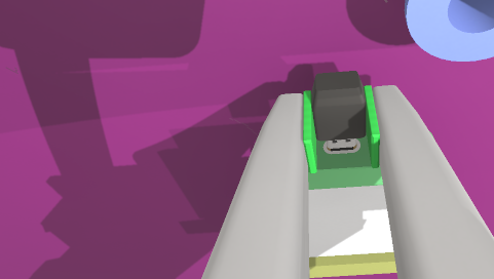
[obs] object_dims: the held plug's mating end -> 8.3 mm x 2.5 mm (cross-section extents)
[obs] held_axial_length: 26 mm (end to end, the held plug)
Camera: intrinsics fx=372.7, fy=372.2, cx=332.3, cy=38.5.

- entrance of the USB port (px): (341, 145)
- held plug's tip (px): (341, 144)
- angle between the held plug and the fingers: 90°
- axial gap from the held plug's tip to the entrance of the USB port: 3.1 mm
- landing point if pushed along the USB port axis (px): (342, 150)
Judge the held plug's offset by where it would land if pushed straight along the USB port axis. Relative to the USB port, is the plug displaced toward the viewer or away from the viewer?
Toward the viewer
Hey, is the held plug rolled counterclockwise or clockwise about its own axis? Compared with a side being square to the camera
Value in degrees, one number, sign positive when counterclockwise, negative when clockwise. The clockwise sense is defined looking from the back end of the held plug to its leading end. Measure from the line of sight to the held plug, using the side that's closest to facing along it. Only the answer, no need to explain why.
+1
